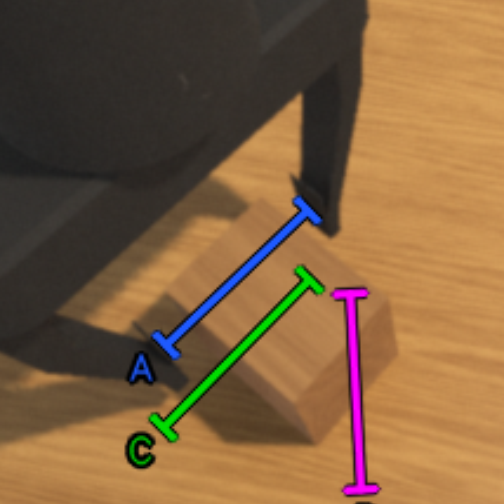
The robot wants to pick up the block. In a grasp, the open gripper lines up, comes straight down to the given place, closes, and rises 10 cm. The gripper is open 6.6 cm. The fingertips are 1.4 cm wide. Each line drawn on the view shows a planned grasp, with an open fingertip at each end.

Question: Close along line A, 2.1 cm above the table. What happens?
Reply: It's held firmly, and lifts cleanly.
